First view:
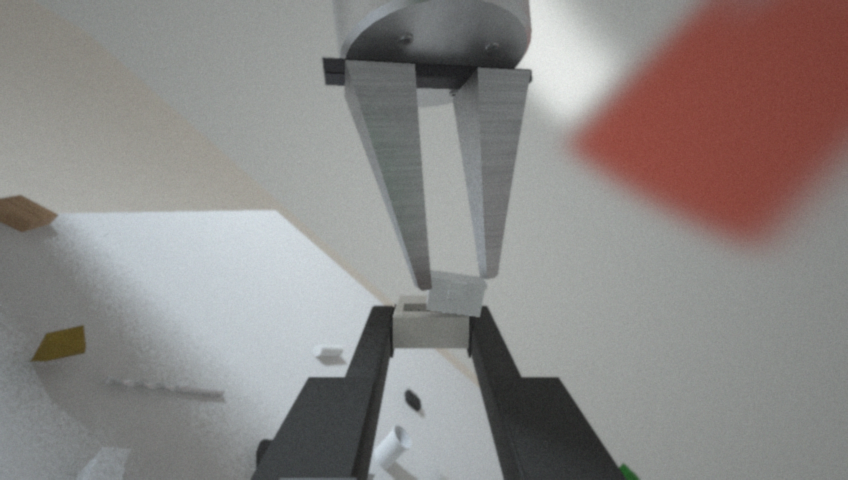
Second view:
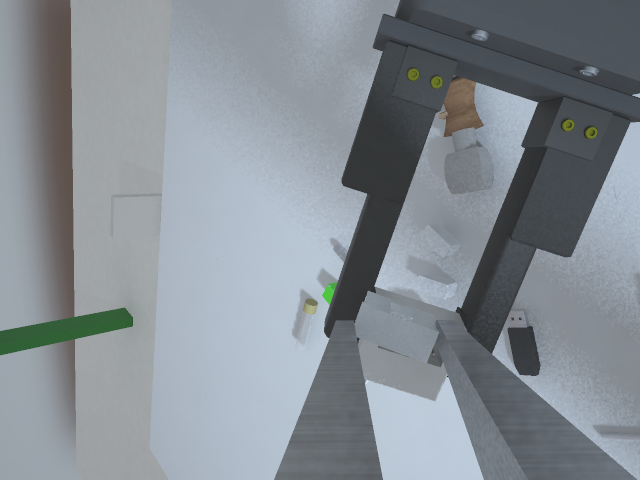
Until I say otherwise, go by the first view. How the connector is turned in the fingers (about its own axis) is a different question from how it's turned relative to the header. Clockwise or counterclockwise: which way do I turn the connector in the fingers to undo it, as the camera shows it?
counterclockwise
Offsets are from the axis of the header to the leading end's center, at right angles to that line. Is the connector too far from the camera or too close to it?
Too close to the camera, by 9.2 mm.
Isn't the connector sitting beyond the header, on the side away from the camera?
No
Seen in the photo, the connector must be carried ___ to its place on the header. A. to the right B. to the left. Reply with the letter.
B
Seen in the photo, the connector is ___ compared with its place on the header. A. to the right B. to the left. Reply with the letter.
A
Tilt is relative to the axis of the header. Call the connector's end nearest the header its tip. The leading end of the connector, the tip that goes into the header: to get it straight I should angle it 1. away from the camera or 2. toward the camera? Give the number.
2
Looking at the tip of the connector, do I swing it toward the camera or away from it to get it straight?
Toward
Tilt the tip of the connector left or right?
Right
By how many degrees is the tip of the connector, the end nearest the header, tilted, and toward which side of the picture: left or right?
8° to the left
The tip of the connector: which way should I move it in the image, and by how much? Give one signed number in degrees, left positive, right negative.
-8°
